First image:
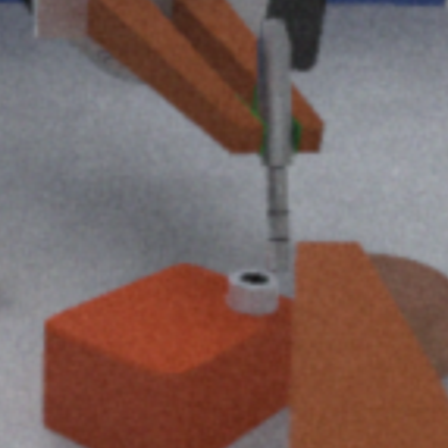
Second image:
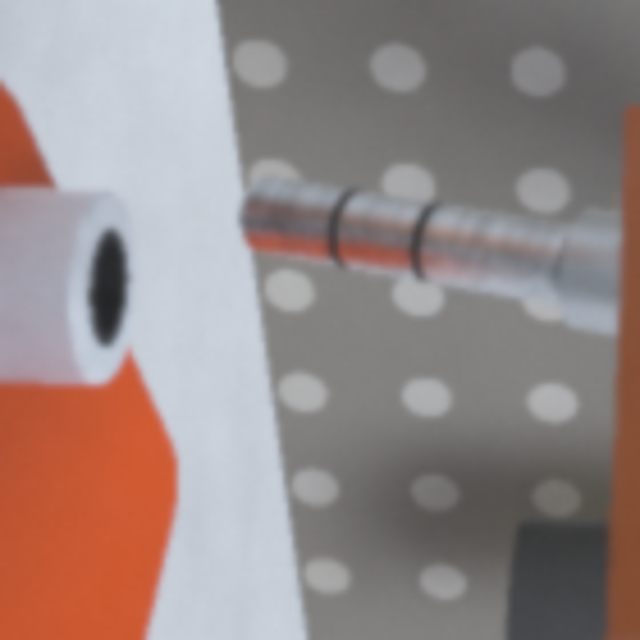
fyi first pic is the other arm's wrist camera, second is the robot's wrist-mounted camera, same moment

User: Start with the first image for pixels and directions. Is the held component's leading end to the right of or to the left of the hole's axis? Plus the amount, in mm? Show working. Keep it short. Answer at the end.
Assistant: Tip at (279,272), hole at (254,278)
Gap along the axis ≈ 7.7 mm
Pushed straight in, it lands at (276,296)
Its miss has a component of 24.1 px to the right
Scale that way ≈ 3.43 px/mm
Offset = 24.1 / 3.43 = 7.0 mm
=> 7.0 mm right
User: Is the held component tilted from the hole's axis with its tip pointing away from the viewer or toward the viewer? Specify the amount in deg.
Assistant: 17° toward
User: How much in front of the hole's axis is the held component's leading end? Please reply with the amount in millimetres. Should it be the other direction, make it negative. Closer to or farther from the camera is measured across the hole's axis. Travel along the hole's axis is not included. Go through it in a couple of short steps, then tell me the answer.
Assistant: The first image: tip at (279,272), hole at (254,278)
The second image: tip at (252,211), hole at (108,287)
Let g be the gap along the axis, d the offset away from the first image's camera, and s the offset to the right in the first image
s ≈ 7.0 mm
In the first image it looks 2.5 mm out along the axis: 0.92 g + 0.38 d = 2.5
In the second image it looks 11.2 mm out along the axis: 0.95 g - 0.32 d + 0.01 s = 11.2
Solving: g = 7.7 mm, d = -12.0 mm
=> +12.0
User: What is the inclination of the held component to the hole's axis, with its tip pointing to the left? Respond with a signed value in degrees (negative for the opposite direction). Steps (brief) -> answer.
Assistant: Tip at (279,272)
50 mm back along its center line: (274,93)
If it were straight, that would be at (298,98)
The difference has a component of 24.6 px to the left
At about 3.69 px/mm, that's 24.6 / 3.69 = 6.7 mm
Its tail end leans asin(6.7 / 50) = 8° that way, so its tip points to the right
=> -8
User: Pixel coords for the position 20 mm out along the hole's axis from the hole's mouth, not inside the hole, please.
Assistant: (260,215)
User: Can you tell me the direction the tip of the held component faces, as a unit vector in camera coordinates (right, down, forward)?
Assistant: [0.03, 0.99, 0.12]
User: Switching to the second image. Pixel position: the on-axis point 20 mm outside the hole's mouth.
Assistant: (366,297)
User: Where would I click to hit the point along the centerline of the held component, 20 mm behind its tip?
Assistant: (468,248)
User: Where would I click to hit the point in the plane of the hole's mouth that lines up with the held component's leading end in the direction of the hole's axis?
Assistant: (161,208)
